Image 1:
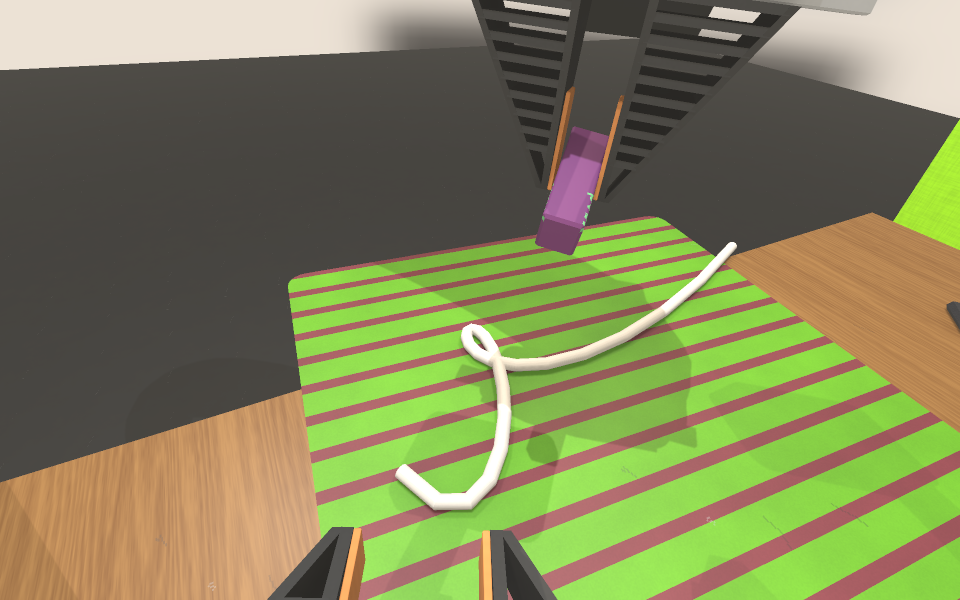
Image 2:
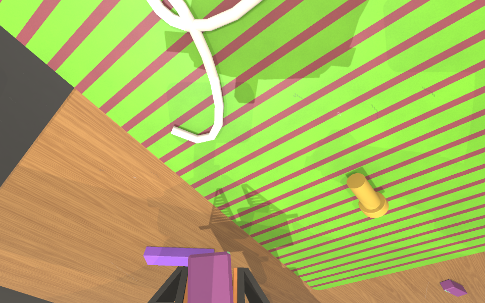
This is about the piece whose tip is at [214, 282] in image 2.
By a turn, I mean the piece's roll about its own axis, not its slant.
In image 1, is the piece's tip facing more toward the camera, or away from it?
Toward

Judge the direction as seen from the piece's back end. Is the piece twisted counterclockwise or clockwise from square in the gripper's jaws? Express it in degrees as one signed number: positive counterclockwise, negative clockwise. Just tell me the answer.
+6

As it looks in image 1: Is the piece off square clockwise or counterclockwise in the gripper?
Clockwise
